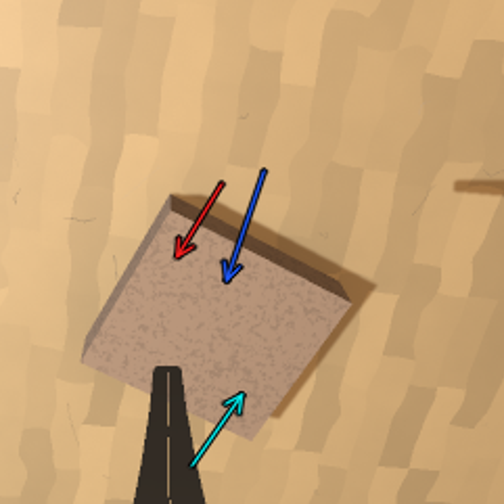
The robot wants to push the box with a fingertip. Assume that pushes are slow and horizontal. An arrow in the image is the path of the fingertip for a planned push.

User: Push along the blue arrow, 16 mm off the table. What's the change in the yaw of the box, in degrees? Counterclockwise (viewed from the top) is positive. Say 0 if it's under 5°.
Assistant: 0
